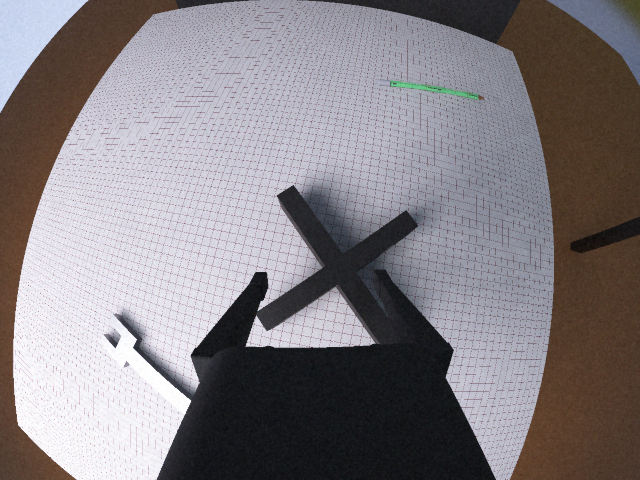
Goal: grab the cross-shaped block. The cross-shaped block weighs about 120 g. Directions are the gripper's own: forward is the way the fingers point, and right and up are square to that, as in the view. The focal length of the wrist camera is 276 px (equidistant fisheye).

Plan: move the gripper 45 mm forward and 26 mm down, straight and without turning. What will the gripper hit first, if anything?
The cross-shaped block

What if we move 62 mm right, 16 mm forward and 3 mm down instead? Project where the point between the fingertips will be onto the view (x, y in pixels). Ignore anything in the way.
[406, 271]

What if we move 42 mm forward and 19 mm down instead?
[320, 279]

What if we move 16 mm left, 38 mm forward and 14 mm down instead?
[300, 275]

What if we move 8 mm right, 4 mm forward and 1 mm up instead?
[332, 275]
